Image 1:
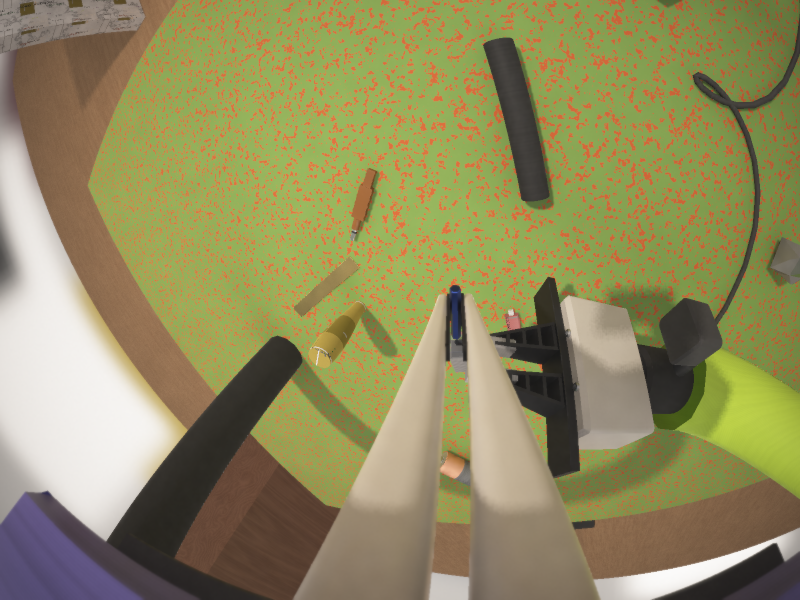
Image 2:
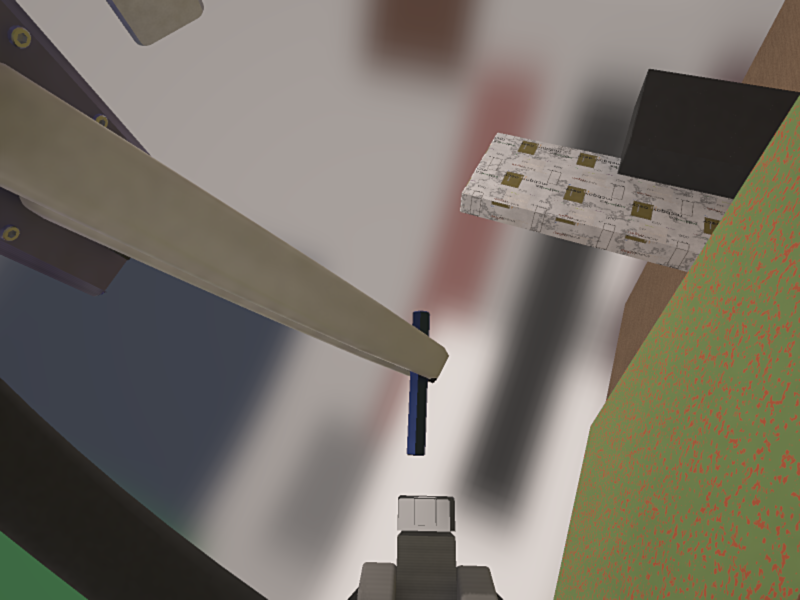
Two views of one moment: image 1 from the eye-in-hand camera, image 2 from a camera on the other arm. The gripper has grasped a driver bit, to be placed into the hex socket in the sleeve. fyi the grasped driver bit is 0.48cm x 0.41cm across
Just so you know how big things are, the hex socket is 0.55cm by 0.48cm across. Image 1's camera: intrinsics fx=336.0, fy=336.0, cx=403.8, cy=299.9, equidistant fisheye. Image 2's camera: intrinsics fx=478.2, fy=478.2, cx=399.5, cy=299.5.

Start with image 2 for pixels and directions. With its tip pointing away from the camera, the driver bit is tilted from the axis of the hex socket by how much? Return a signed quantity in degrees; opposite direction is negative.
10

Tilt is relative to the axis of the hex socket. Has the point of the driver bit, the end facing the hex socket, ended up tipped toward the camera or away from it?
Away from it

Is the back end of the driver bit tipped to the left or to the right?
right

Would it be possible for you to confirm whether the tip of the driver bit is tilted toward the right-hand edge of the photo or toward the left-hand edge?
It is tilted toward the left-hand edge.
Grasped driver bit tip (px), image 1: (456, 335)
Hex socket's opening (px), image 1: (459, 341)
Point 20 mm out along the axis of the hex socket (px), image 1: (451, 319)
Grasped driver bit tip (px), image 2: (416, 455)
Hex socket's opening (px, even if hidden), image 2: (425, 497)
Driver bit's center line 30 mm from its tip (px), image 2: (420, 328)
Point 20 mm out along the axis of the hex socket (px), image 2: (425, 407)
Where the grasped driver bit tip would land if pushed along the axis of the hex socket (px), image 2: (415, 497)
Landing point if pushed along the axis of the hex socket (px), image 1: (459, 345)
